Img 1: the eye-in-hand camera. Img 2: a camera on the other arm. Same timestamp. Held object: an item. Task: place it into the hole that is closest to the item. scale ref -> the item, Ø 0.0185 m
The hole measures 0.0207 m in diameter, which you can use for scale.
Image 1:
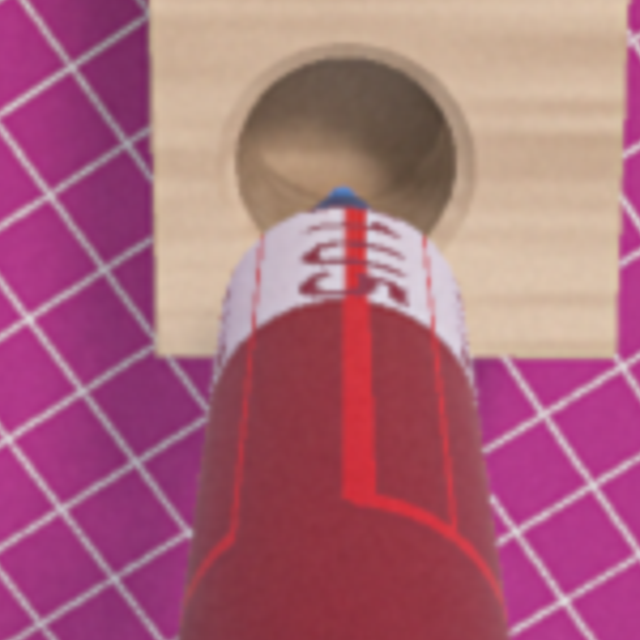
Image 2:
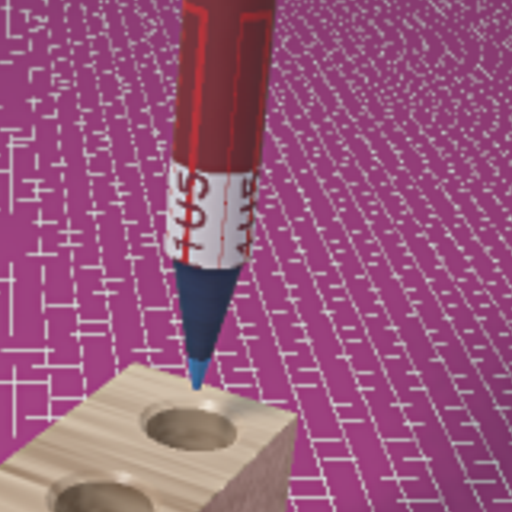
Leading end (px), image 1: (342, 196)
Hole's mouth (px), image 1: (345, 170)
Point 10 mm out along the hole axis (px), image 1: (346, 201)
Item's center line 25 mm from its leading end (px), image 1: (342, 289)
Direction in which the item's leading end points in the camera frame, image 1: [0.00, -0.30, 0.95]
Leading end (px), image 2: (196, 388)
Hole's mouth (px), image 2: (192, 423)
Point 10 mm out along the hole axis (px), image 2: (195, 384)
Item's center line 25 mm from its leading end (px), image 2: (205, 284)
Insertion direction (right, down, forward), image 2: [-0.05, 0.81, 0.59]
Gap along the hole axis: 9.2 mm
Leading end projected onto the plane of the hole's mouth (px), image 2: (193, 424)
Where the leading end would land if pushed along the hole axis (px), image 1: (342, 167)
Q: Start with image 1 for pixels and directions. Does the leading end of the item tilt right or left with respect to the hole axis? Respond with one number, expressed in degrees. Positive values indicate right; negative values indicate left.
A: 0
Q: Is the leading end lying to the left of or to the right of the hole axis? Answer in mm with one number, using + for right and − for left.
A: -0.3
